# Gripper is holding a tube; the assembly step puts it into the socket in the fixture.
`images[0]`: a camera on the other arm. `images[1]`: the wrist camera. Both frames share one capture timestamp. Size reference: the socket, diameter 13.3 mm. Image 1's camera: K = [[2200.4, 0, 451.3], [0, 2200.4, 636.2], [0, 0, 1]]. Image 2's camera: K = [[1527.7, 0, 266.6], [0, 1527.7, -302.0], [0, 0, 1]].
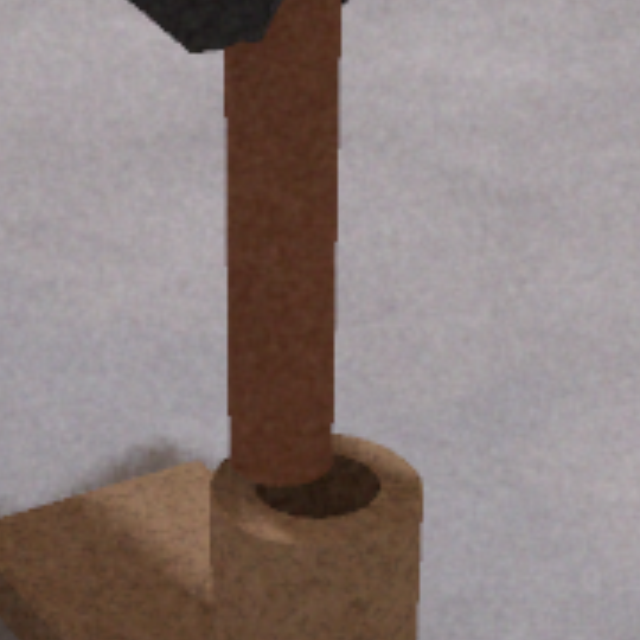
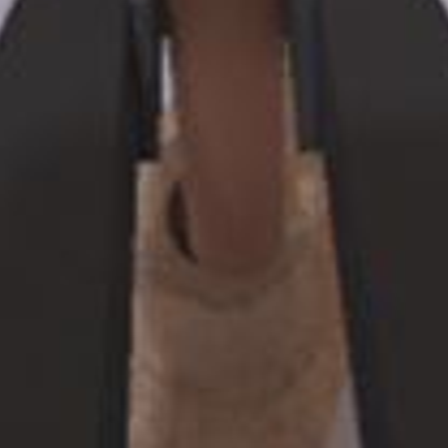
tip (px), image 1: (280, 459)
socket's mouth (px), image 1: (316, 484)
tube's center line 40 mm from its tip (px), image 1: (282, 90)
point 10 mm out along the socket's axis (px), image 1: (317, 400)
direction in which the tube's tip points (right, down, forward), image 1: [-0.05, 0.82, 0.58]
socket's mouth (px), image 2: (221, 211)
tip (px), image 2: (236, 232)
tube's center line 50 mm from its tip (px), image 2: (223, 19)
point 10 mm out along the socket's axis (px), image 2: (219, 176)
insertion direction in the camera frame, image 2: [0.00, 0.64, 0.76]
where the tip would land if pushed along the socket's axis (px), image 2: (237, 240)
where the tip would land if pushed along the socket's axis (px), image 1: (280, 479)

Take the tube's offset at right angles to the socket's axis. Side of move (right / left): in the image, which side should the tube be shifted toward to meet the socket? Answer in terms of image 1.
Right

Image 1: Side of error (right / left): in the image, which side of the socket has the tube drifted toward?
Left

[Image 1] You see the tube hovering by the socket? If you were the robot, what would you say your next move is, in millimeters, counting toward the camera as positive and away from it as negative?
+0.8 mm

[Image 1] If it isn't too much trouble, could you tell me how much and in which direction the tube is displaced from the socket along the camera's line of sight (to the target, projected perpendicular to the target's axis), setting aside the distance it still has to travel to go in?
0.8 mm away from the camera

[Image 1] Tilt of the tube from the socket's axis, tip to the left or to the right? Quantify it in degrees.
0°

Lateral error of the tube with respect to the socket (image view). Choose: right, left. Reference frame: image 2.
Right

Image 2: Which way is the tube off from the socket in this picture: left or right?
right
